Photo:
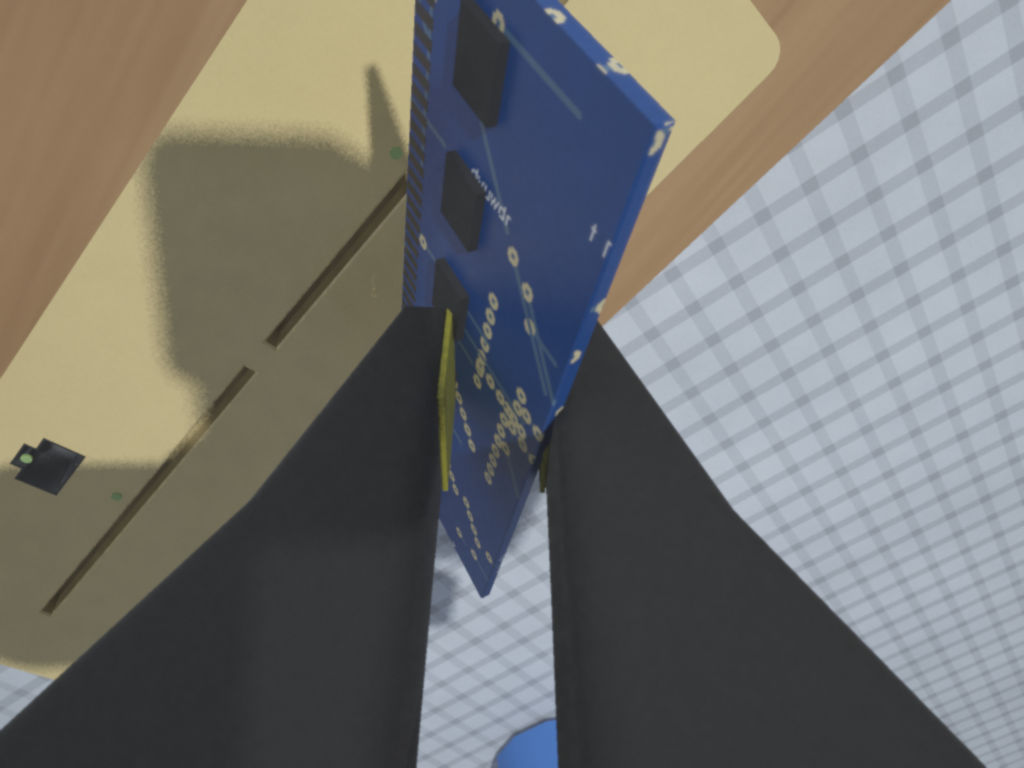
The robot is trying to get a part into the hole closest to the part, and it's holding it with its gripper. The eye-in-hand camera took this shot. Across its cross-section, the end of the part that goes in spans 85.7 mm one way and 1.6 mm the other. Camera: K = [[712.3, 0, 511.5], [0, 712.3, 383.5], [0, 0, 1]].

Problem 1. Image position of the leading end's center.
(408, 261)
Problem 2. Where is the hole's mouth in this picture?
(417, 170)
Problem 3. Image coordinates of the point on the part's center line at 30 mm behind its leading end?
(524, 450)
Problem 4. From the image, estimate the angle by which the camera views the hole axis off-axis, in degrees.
19°
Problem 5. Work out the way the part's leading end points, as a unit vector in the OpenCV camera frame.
[-0.48, -0.76, 0.44]
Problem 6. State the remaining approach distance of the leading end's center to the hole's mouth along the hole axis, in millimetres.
32 mm
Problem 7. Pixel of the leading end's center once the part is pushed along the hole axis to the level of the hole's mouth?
(404, 173)
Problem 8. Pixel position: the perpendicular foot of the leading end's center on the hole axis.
(424, 257)
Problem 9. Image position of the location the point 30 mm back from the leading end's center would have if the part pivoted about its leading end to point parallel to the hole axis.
(414, 404)
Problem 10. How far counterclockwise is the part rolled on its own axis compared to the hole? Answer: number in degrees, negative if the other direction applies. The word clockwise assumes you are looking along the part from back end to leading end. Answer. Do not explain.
41
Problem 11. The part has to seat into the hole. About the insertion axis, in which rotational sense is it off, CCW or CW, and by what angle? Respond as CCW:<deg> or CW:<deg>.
CCW:41
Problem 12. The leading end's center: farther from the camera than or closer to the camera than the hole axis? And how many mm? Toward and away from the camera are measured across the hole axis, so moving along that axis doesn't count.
farther, 1 mm
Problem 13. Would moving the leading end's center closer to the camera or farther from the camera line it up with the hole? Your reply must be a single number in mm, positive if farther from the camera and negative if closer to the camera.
-1
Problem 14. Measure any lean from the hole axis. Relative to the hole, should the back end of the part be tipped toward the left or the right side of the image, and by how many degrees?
Toward the left side, 22 degrees
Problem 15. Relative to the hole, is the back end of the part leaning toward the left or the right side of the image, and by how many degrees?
Toward the right side, 22 degrees
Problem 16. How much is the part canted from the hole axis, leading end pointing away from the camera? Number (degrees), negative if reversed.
-22
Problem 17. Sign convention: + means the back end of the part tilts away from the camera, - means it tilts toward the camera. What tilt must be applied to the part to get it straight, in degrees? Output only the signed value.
-22
